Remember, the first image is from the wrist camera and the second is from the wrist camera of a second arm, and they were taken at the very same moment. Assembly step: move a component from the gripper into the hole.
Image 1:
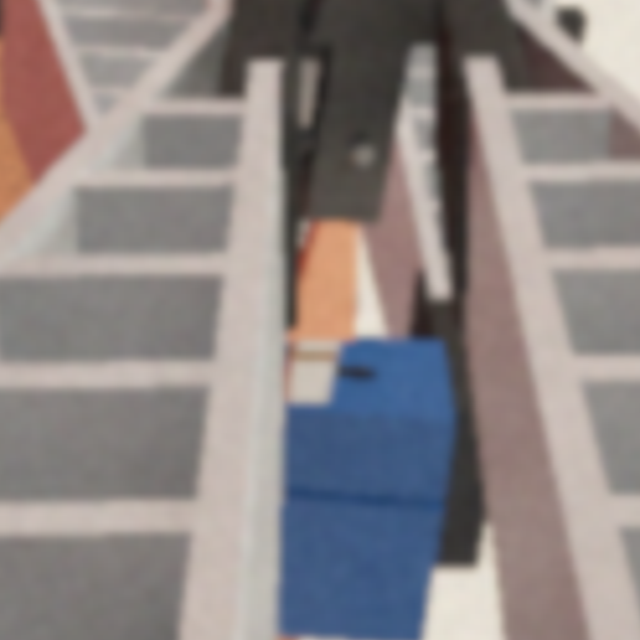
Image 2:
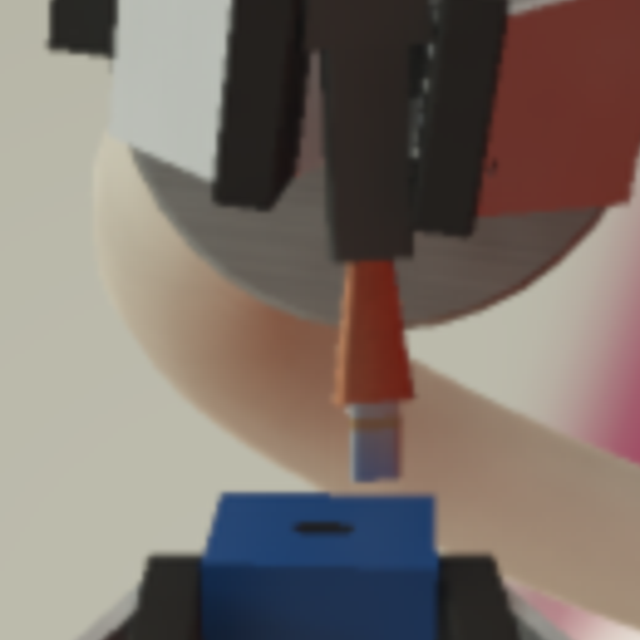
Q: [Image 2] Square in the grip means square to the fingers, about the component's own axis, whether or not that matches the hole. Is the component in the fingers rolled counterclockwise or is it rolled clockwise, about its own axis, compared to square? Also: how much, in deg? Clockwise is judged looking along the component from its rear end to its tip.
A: Hard to tell from this view: probably between 6° clockwise and 38° counterclockwise. A closer look or another angle would help.
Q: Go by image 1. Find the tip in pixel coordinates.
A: (304, 398)
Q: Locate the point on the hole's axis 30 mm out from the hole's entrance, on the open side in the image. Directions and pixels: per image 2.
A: (325, 140)
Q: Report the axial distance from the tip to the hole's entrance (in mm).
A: 1 mm
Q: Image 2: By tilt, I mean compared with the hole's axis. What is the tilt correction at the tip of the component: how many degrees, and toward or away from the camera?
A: 6° away from the camera
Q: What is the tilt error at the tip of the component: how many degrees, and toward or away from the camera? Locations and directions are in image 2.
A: 6° toward the camera
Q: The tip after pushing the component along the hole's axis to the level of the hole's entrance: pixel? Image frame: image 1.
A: (303, 411)
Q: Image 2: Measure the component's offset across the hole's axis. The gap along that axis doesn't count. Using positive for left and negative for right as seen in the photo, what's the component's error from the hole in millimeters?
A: -4 mm
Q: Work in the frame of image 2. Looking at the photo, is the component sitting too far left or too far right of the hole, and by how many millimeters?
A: Too far right, 4 mm
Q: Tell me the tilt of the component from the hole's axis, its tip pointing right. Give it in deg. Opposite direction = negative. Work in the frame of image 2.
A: 3
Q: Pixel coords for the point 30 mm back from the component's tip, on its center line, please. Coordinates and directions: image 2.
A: (365, 100)
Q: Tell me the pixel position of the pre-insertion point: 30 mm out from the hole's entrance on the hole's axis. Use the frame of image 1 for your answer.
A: (386, 52)
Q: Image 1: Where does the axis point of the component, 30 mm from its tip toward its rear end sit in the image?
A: (361, 78)
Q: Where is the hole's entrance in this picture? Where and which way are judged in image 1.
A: (348, 371)
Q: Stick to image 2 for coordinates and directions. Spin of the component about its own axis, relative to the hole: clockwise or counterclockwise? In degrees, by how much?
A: Unclear from this view: somewhere between 13° clockwise and 31° counterclockwise. A closer look or another angle would help.
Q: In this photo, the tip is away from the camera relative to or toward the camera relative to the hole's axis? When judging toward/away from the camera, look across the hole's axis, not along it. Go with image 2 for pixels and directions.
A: Away
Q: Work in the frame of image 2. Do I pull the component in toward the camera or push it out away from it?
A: Pull it in toward the camera, 8 mm.
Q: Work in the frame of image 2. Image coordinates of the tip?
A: (376, 478)
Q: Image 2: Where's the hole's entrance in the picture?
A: (323, 528)
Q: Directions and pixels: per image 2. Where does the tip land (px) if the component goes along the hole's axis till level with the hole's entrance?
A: (375, 493)
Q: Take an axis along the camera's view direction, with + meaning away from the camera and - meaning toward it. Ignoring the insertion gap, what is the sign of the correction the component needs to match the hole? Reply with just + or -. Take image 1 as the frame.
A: +
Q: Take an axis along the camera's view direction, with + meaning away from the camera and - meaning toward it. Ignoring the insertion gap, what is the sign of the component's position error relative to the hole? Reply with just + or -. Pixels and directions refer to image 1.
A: -
